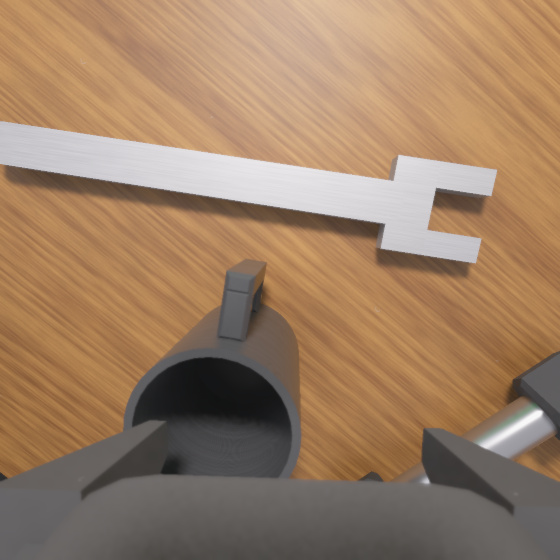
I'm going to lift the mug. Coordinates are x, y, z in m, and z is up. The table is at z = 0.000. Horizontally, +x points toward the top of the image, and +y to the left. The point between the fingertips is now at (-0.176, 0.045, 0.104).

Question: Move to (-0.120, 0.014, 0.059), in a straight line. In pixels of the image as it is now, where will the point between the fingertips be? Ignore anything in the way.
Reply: (361, 268)

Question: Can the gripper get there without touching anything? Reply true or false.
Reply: false
